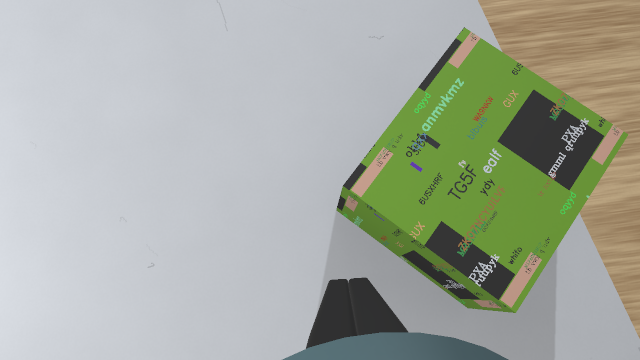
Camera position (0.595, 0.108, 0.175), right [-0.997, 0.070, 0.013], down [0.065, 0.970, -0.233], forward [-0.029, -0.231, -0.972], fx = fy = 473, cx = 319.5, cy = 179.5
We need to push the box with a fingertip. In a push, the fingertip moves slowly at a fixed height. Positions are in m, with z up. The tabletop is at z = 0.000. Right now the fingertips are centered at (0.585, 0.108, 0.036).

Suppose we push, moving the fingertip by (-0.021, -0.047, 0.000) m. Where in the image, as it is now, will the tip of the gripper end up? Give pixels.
(402, 129)

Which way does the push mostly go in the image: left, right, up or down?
up

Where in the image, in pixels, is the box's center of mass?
(466, 176)

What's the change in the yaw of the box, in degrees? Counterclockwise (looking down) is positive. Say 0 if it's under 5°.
-34
